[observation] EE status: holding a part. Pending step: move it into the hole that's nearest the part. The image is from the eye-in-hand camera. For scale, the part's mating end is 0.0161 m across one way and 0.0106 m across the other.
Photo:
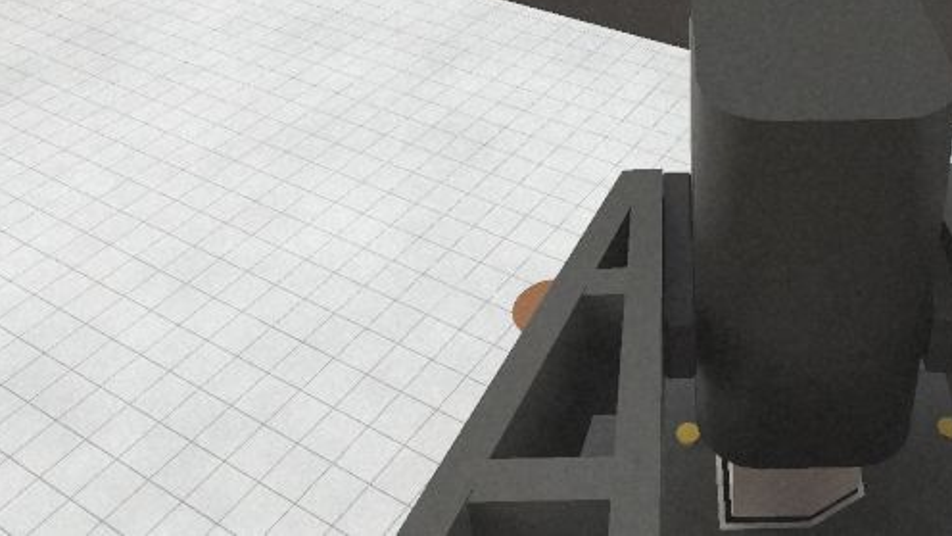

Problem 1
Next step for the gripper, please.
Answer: It's lined up and straight, so push it straight in.
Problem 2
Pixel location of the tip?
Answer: (786,432)
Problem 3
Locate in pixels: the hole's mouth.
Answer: (783,433)
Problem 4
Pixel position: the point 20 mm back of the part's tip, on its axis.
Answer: (797,260)
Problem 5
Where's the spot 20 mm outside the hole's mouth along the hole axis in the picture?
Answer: (794,263)
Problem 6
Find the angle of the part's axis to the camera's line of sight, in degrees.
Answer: 38.3
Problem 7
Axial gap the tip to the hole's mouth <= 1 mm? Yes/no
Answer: yes
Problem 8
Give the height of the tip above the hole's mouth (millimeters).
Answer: 0
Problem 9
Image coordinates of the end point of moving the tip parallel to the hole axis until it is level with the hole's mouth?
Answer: (786,433)
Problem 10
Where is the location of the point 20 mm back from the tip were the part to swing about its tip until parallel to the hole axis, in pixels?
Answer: (798,261)
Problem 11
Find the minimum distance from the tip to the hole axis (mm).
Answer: 0
